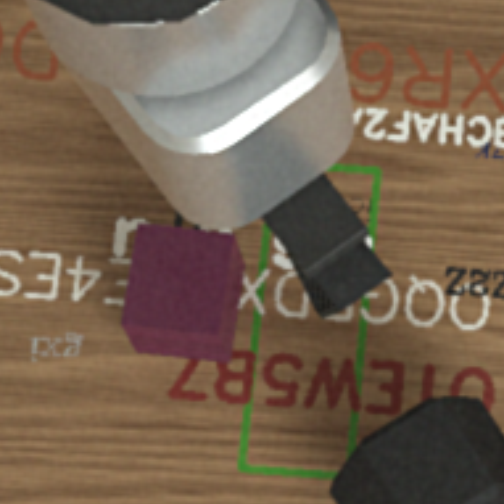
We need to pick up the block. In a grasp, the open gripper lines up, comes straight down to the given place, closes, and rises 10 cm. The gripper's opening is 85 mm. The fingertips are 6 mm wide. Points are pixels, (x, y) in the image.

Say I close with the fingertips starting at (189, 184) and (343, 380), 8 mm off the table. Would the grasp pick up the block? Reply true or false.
false
